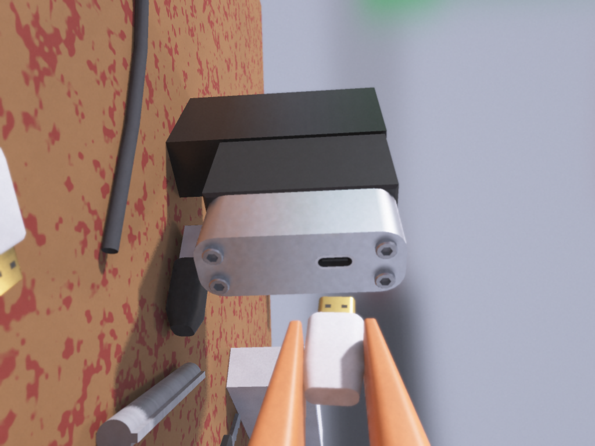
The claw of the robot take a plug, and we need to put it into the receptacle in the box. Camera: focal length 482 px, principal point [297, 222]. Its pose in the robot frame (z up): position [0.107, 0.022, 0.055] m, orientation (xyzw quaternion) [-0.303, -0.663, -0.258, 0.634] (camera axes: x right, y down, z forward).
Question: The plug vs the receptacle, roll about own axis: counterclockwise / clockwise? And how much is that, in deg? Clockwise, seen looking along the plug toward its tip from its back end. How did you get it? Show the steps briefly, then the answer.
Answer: Across its tip, its midline runs from [319, 299] to [354, 300]
Matched to the receptacle, that would run from [319, 299] to [354, 300]
So it's rolled about 0°
=> 0 degrees
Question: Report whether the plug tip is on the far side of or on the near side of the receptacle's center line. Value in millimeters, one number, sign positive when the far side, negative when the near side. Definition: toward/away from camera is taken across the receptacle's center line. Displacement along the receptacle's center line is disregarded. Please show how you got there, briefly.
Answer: Tip at [336, 300], receptacle at [335, 261]
Gap along the axis ≈ 16.7 mm
Pushed straight in, it lands at [334, 253]
Its miss has a component of 8.1 px to the near side
Scale that way ≈ 2.96 px/mm
Offset = 8.1 / 2.96 = 2.7 mm
=> -2.7
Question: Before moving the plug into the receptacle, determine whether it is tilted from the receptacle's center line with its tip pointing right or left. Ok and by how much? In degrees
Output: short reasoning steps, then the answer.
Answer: Tip at [336, 300]
20 mm back along its center line: [333, 370]
If it were straight, that would be at [340, 372]
The difference has a component of 7.6 px left
At about 5.11 px/mm, that's 7.6 / 5.11 = 1.5 mm
Its back end leans asin(1.5 / 20) = 4° that way, so its tip points right
=> Right, 4 degrees
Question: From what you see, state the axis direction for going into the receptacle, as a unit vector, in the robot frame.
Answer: [-0.98, 0.19, 0.00]
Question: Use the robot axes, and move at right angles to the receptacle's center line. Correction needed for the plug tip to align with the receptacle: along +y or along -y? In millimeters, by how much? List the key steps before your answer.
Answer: Move right ≈ 0.1 mm, along [0.00, -0.02, 1.00]
Move to the far side ≈ 2.7 mm, along [0.19, 0.98, 0.02]
y: 0.1 × -0.02 + 2.7 × 0.98 = 2.6 mm
=> +y, 2.6 mm
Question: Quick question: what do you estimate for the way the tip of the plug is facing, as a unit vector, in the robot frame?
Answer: [-0.97, 0.22, 0.07]
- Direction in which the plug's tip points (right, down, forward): [0.10, -0.56, 0.82]
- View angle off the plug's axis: 43 degrees
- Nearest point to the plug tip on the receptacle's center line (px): [337, 308]
